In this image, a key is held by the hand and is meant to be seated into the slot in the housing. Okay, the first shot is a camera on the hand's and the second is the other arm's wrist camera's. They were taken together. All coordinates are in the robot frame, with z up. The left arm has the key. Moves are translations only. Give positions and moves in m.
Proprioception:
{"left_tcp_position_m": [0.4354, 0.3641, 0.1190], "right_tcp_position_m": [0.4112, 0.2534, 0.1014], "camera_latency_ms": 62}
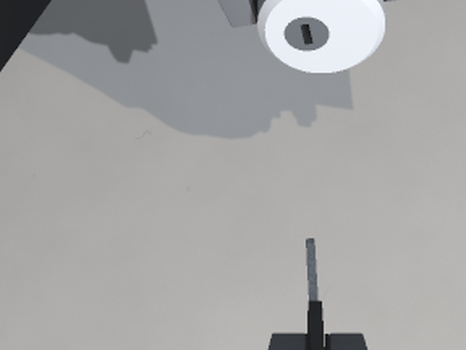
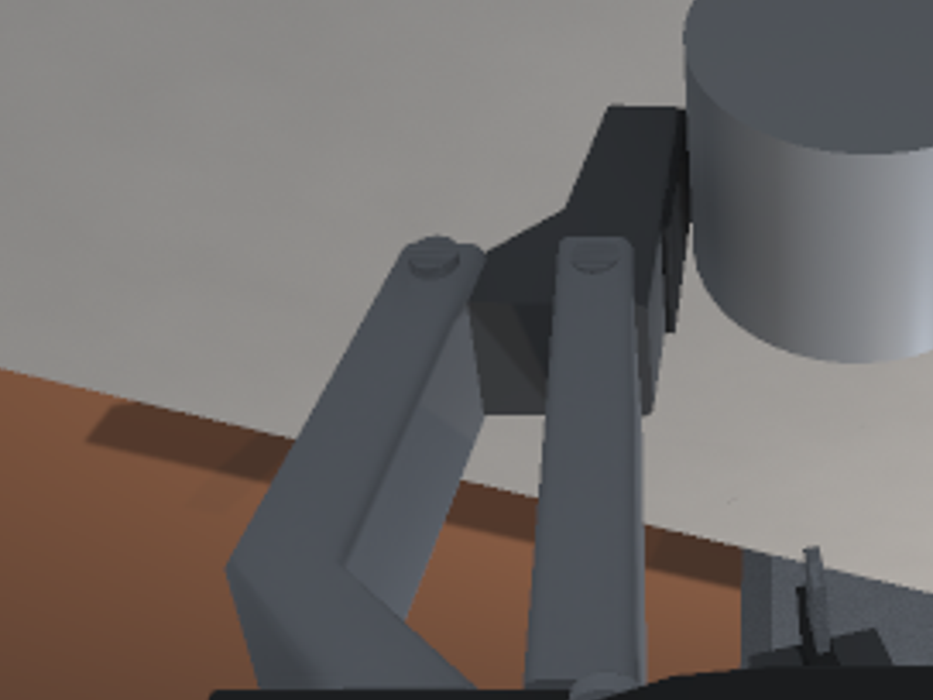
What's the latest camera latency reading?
62 ms
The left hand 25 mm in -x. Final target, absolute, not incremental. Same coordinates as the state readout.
[0.4104, 0.3641, 0.1190]
